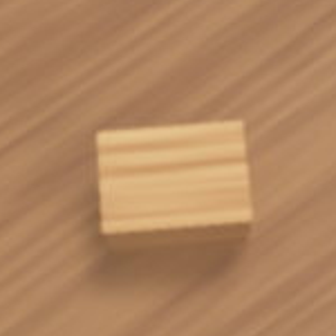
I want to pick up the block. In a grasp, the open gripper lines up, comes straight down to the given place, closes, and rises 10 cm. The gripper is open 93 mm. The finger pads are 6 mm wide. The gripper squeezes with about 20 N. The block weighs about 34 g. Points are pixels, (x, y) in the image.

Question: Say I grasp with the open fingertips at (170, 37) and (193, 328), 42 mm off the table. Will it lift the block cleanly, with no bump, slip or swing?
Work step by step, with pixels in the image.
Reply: Way in: clear.
Between the pads: nothing. They close 6 mm short of it.
Answer: No.
